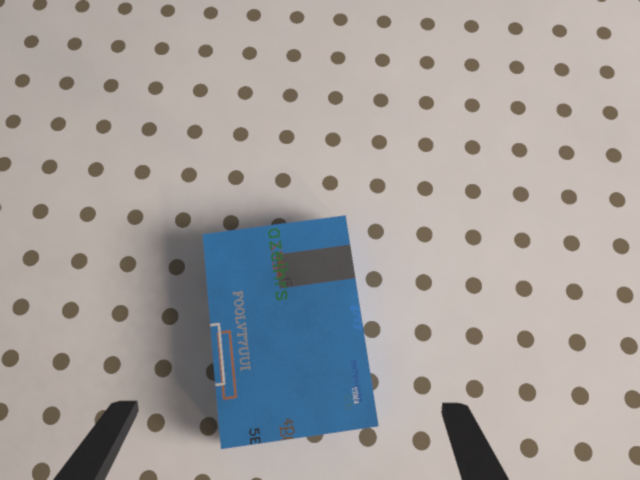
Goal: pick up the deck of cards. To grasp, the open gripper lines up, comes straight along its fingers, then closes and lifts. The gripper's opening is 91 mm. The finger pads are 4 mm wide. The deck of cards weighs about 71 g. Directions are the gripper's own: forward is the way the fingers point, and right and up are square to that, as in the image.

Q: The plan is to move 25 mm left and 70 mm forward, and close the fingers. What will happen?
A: A finger hits the deck of cards on the way in.

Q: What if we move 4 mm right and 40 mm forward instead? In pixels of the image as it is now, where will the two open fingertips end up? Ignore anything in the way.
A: (185, 336) and (430, 337)

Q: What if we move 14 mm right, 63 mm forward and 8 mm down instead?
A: (222, 325) and (441, 326)

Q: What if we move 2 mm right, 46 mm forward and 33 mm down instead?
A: (190, 399) and (417, 400)
